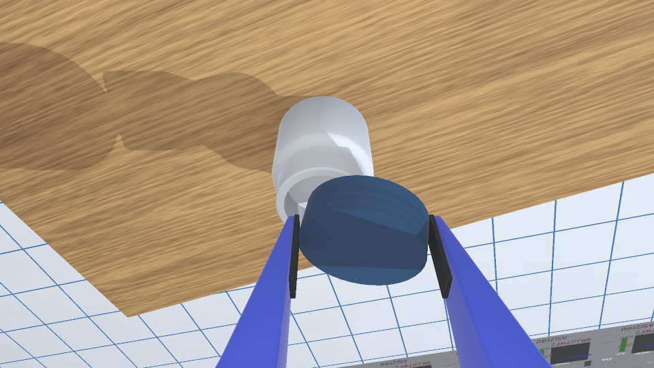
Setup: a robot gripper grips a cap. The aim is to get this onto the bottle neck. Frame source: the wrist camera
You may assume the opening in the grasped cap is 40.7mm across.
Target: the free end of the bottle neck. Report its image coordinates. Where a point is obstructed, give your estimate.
x=322, y=206
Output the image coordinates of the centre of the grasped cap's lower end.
x=366, y=216
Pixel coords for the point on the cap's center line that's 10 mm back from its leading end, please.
x=362, y=239
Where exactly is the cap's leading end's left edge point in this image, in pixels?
x=307, y=209
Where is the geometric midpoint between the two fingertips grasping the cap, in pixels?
x=363, y=223
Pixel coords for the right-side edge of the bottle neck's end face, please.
x=367, y=204
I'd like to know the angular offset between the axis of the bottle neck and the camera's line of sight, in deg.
40.2
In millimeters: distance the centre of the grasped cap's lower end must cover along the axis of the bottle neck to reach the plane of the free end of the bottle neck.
22 mm
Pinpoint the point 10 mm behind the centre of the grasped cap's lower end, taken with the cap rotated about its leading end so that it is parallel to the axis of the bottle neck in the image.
x=369, y=236
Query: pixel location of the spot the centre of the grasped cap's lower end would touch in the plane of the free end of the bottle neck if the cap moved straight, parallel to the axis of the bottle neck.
x=363, y=181
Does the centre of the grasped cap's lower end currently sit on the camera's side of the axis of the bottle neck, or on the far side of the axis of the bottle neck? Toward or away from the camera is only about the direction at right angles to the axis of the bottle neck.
camera's side
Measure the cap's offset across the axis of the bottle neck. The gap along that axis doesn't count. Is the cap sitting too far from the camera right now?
No
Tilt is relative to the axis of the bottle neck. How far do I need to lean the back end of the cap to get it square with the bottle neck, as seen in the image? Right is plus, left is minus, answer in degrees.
12.0°
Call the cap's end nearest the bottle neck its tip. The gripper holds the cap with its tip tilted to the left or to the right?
The tip is tilted to the right.
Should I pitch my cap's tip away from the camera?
Yes.
